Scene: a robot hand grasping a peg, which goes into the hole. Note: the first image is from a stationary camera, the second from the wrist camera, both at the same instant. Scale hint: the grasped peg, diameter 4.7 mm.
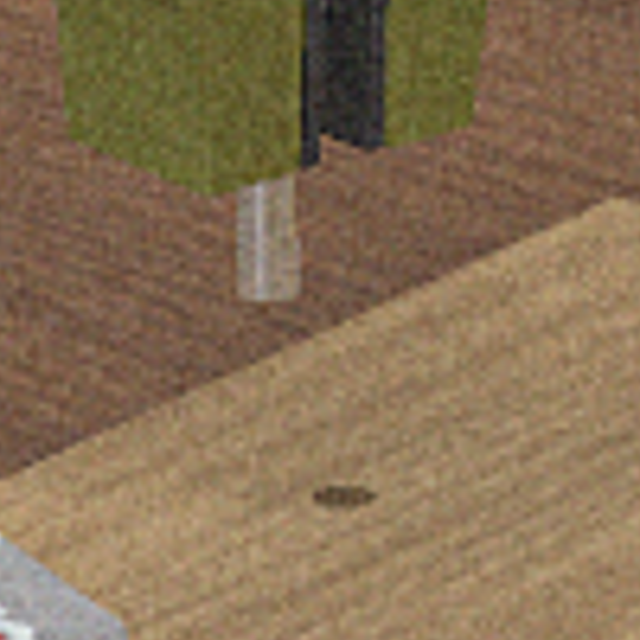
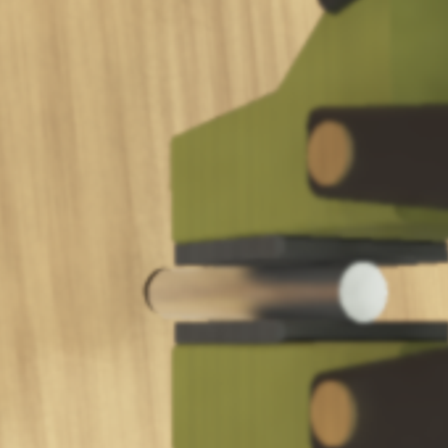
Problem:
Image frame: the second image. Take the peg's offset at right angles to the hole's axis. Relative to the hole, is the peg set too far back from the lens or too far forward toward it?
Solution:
Too far forward toward the lens, 9 mm.
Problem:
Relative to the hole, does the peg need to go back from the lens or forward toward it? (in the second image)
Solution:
Back from the lens, 9 mm.
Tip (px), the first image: [267, 291]
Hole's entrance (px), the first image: [342, 497]
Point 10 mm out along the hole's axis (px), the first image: [339, 384]
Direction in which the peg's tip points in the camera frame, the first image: [0.06, 0.88, 0.46]
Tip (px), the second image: [169, 293]
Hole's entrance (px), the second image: [164, 291]
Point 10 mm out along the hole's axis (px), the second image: [213, 293]
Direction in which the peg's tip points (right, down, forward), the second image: [-0.48, 0.05, 0.88]
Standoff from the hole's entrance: 16 mm
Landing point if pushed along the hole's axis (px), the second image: [93, 290]
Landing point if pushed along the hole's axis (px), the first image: [273, 469]
